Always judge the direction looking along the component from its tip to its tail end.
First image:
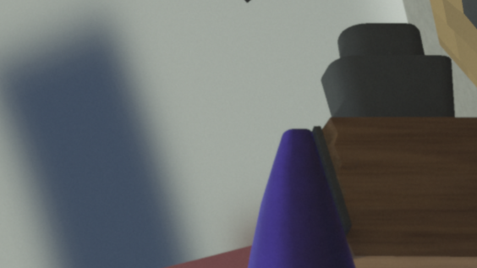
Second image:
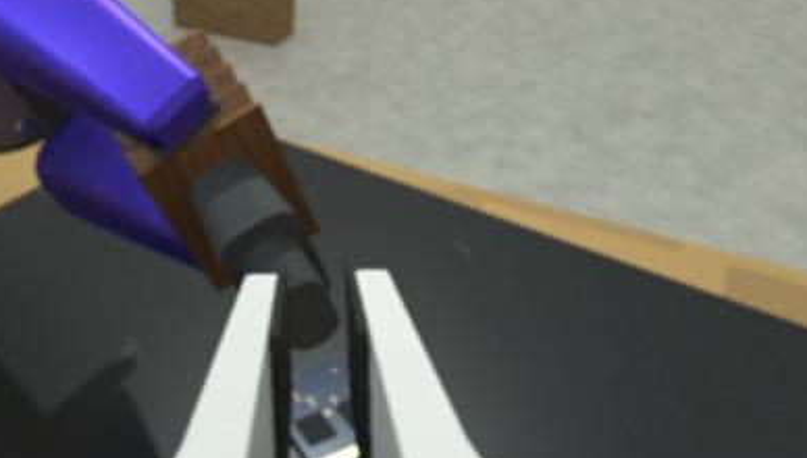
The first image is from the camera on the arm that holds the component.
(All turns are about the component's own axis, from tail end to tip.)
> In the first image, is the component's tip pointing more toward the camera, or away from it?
Away
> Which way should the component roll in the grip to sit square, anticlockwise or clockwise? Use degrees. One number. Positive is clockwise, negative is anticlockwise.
-2
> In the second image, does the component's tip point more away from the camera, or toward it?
Toward
